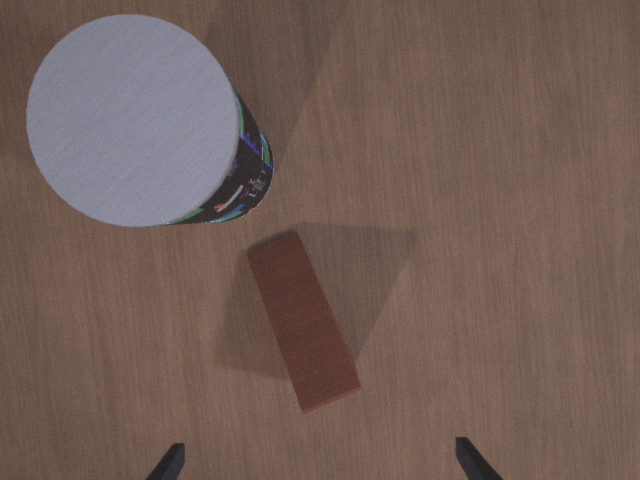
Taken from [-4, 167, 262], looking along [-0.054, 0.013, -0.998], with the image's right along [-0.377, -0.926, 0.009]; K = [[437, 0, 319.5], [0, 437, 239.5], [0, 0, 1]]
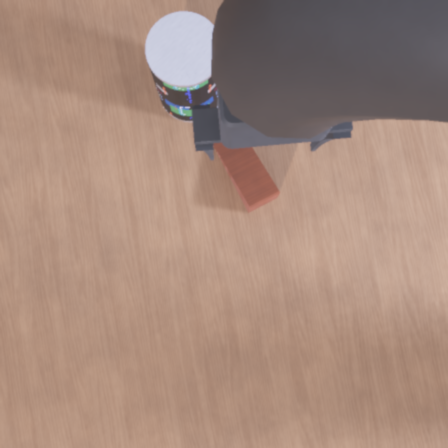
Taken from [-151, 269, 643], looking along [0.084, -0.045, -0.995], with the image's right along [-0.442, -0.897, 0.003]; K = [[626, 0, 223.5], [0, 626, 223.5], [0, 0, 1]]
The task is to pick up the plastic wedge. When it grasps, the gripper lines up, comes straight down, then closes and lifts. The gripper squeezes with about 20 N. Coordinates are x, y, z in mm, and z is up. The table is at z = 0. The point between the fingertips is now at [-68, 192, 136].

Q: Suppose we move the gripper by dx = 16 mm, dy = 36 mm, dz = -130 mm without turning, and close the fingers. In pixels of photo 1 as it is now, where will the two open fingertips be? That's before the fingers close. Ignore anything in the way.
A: [183, 331] and [319, 328]

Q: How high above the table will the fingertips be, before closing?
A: 6 mm

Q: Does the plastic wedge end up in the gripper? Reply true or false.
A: false
